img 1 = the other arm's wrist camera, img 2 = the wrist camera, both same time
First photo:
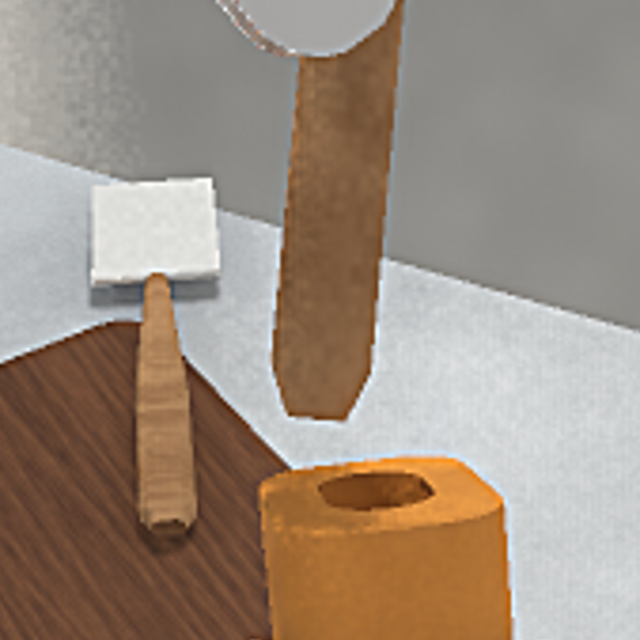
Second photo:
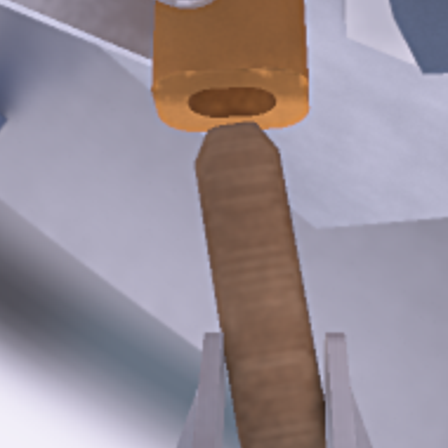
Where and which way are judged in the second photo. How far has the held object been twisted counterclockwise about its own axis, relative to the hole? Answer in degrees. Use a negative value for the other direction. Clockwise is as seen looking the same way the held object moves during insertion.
-2

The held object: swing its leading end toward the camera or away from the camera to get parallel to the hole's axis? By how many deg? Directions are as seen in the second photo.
Away, 11°

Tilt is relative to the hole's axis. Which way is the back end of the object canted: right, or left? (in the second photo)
It's canted right.

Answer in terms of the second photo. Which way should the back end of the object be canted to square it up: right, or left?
It should be canted left.

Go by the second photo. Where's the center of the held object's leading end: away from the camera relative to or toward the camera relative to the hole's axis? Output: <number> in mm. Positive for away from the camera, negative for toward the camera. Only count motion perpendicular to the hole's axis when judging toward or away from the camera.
-4.1

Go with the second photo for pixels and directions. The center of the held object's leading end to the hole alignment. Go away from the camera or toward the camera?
Away
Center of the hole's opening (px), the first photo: (375, 490)
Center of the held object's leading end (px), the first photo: (315, 418)
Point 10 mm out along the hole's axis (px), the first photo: (364, 364)
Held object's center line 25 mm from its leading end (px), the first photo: (344, 99)
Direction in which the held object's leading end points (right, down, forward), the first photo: [-0.09, 0.99, -0.13]
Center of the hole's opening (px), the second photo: (232, 102)
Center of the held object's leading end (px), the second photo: (232, 128)
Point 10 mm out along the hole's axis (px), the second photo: (232, 167)
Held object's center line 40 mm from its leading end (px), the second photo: (283, 427)
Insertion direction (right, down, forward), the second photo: [-0.03, -0.84, 0.55]
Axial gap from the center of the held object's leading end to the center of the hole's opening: 6.2 mm
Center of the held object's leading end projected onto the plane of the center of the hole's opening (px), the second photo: (231, 88)
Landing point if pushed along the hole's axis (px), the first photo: (322, 495)

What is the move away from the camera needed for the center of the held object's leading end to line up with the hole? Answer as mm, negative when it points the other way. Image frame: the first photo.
+0.3

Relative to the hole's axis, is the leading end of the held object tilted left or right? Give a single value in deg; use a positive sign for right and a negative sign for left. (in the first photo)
-10

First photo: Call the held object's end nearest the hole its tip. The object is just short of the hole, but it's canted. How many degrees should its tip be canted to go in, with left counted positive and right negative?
-10°
